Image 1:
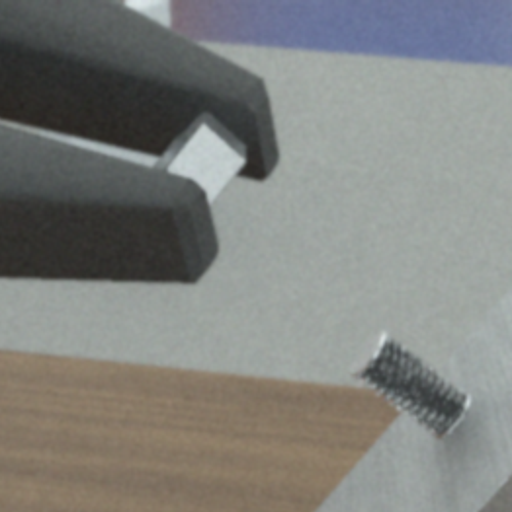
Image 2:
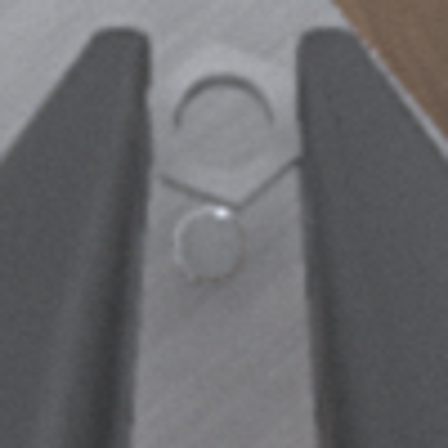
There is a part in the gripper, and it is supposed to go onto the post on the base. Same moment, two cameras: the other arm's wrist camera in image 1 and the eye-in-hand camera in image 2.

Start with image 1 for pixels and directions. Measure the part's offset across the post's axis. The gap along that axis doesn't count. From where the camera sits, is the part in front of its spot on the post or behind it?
in front
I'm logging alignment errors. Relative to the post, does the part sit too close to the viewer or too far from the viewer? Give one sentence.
It sits too close to the viewer.
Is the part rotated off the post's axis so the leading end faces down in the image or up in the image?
down
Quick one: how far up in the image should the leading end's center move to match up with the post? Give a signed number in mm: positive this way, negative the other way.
-5.0
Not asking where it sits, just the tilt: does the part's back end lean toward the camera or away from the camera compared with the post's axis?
toward
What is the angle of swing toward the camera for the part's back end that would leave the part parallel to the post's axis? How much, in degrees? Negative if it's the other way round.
-3
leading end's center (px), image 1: (213, 191)
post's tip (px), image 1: (366, 352)
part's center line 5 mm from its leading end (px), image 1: (182, 163)
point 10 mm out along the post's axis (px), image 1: (308, 310)
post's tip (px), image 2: (209, 244)
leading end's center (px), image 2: (223, 134)
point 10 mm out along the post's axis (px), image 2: (211, 243)
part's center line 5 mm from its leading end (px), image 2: (223, 124)
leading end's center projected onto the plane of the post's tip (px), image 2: (216, 156)
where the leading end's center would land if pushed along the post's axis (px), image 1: (399, 331)
